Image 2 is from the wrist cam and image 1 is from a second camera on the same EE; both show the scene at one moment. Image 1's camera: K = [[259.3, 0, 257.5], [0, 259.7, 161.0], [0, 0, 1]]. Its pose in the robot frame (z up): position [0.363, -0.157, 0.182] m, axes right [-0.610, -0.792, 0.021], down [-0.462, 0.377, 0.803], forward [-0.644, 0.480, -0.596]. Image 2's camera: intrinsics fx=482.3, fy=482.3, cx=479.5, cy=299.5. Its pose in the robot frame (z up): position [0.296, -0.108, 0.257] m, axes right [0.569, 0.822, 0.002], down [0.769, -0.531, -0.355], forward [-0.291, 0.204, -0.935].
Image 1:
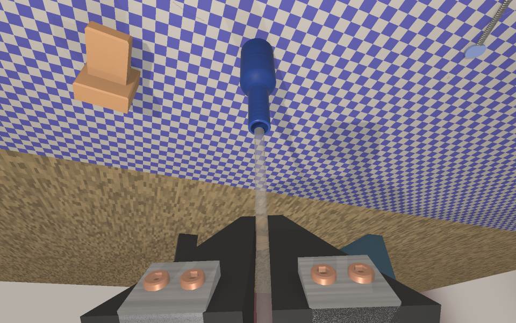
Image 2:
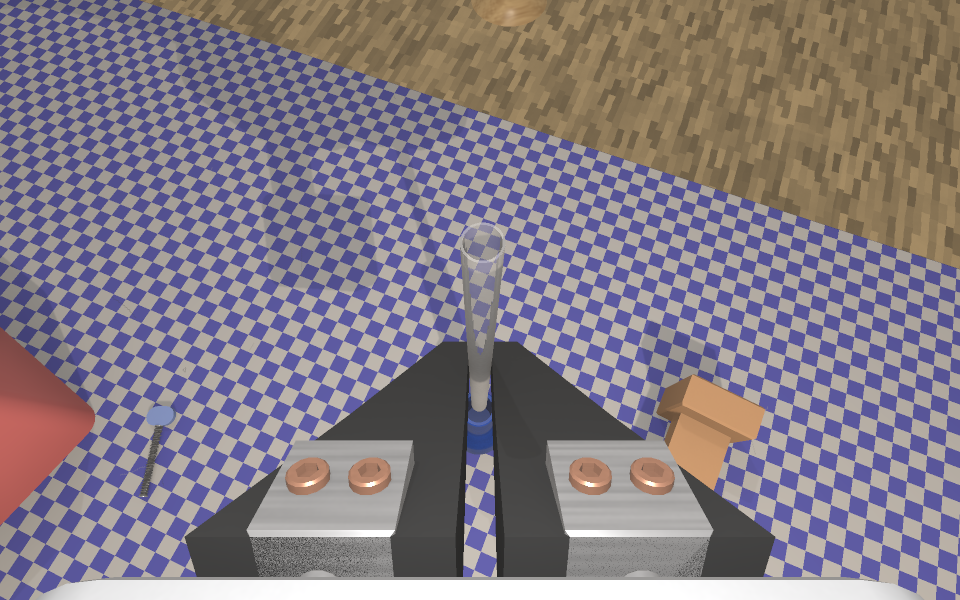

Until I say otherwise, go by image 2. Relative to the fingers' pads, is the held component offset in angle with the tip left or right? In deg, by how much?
0 deg
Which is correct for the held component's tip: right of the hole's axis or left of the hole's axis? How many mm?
0 mm
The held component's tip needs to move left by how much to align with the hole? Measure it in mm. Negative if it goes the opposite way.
0
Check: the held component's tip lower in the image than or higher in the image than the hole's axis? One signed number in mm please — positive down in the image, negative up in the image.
-2
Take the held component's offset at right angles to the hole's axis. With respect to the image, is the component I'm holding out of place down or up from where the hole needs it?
up
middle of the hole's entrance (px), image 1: (259, 128)
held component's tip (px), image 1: (259, 130)
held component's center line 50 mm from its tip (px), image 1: (261, 209)
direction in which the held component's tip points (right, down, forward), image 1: [-0.02, -0.80, 0.59]
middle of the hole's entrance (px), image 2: (478, 408)
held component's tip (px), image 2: (479, 403)
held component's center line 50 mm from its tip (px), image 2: (479, 374)
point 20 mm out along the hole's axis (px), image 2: (478, 399)
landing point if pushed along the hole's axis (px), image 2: (479, 403)
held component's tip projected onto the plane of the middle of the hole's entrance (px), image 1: (259, 130)
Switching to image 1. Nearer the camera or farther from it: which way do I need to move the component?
Nearer the camera.
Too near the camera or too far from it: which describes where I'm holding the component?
Too far from it.
